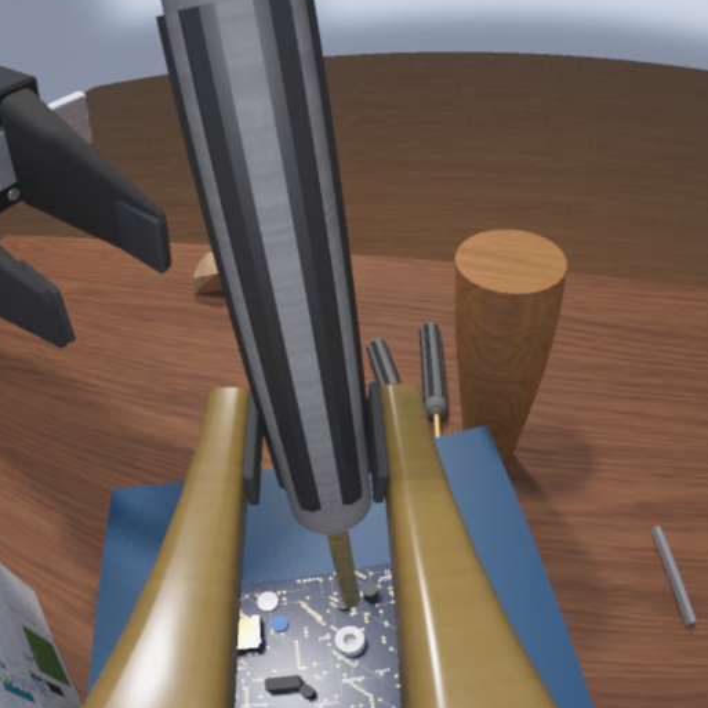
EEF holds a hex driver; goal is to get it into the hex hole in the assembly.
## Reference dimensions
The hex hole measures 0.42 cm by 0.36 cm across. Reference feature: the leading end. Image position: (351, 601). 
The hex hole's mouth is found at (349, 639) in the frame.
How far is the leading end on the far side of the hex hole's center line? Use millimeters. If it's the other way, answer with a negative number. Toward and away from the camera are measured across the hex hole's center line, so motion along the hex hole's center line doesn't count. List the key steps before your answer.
Leading end at (351, 601), hex hole at (349, 639)
Gap along the axis ≈ 49.1 mm
Pushed straight in, it lands at (365, 655)
Its miss has a component of 19.5 px towards the camera
Scale that way ≈ 3.05 px/mm
Offset = 19.5 / 3.05 = 6.4 mm
Answer: -6.4
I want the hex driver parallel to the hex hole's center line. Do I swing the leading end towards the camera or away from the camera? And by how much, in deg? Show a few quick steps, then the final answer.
Leading end at (351, 601)
50 mm back along its center line: (322, 458)
If it were straight, that would be at (320, 480)
The difference has a component of 20.3 px away from the camera
At about 5.67 px/mm, that's 20.3 / 5.67 = 3.6 mm
Its top leans asin(3.6 / 50) = 4° that way, so its leading end points towards the camera
Answer: Away, 4°
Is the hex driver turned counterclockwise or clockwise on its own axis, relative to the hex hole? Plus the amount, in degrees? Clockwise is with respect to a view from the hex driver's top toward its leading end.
Unclear from this view: probably between 16° clockwise and 12° counterclockwise. I'd look again from closer, or from another side.
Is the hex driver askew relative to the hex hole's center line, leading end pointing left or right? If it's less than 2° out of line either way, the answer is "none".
none
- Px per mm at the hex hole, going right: 3.4
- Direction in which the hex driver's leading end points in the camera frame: [0.16, 0.84, 0.52]
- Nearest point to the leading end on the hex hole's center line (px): (330, 580)
